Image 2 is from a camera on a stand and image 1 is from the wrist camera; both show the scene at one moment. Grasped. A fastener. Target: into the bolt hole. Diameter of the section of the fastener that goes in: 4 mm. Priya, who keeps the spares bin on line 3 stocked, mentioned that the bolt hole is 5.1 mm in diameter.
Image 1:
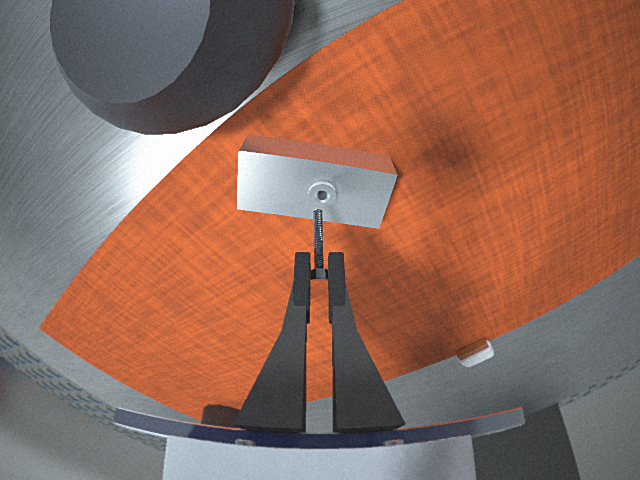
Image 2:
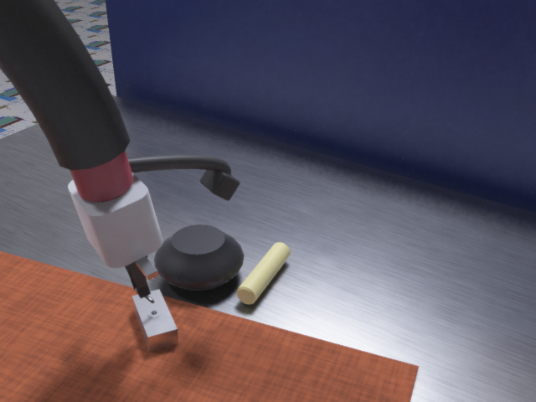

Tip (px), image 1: x=317, y=210
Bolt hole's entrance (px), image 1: x=322, y=196
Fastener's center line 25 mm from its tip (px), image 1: x=319, y=270
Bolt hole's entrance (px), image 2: x=154, y=312
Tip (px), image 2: x=153, y=302
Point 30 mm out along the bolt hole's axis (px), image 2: x=151, y=290
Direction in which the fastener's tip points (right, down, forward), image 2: [0.43, 0.57, 0.70]
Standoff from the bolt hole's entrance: 0.0125 m
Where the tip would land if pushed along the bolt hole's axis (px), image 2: x=154, y=311
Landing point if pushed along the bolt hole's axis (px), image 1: x=317, y=194
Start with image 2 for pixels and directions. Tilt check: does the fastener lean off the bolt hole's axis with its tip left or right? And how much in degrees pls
Right, 29.7 deg
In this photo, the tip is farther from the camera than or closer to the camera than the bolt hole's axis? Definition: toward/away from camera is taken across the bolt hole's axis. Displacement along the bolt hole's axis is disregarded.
Farther
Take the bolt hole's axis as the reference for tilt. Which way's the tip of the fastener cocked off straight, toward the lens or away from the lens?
Away
